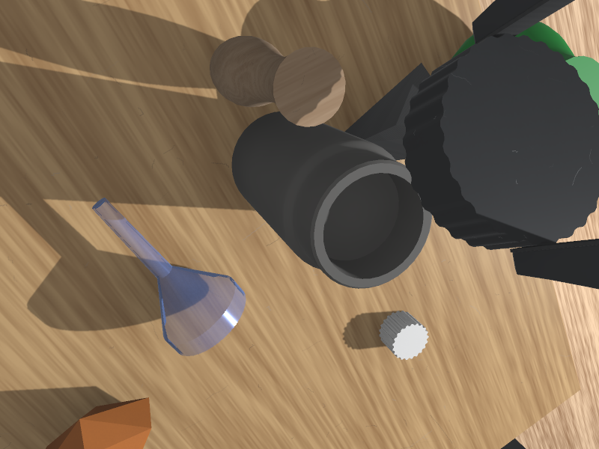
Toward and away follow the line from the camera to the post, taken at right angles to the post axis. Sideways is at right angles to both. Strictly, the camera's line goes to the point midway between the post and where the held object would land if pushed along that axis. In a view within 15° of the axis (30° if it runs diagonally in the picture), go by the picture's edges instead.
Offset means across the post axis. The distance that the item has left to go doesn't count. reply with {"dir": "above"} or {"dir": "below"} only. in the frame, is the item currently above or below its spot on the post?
{"dir": "above"}
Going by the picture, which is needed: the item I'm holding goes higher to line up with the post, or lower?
lower
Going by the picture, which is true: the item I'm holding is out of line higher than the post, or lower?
higher
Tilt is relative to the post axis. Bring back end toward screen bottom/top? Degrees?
Toward screen bottom, 24°
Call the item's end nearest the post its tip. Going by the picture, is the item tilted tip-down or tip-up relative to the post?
tip-down
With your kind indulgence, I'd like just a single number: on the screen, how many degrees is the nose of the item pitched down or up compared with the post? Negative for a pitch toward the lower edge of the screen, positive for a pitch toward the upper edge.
-24°
